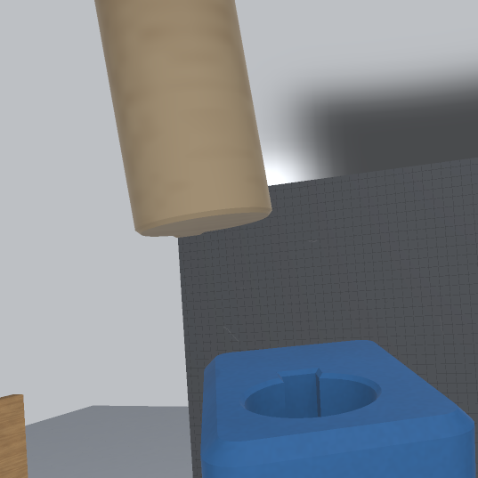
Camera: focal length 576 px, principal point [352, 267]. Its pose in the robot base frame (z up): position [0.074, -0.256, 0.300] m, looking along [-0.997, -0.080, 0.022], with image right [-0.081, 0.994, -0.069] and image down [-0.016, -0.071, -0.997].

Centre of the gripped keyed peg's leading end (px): [206, 225]
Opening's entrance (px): [311, 392]
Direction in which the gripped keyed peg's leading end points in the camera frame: [0.18, 0.98, 0.00]
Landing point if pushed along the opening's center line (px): [218, 404]
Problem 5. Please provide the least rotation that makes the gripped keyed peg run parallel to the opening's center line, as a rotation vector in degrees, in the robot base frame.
[-8, 5, 1]
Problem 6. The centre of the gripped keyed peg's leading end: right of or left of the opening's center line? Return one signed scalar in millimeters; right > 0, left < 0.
-11.1
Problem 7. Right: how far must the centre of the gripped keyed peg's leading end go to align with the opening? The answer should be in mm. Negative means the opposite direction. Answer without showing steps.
11.1
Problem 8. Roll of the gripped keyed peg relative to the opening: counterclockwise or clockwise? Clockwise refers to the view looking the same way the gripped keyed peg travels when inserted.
Counterclockwise
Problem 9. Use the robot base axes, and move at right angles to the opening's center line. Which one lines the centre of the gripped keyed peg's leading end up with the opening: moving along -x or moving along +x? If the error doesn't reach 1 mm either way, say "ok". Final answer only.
-x
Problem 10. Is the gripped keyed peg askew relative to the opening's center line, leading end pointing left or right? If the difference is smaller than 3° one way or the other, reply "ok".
Right
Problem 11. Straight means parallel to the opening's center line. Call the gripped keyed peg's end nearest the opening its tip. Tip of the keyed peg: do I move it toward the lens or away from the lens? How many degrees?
Away from the lens, 7°
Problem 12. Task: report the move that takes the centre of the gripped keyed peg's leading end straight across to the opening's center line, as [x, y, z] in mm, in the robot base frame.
[-3.7, 10.5, 0.1]
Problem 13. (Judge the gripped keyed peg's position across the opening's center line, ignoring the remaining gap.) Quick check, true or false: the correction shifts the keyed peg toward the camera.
False
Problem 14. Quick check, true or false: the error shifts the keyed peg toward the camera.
True
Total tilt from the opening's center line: 10°
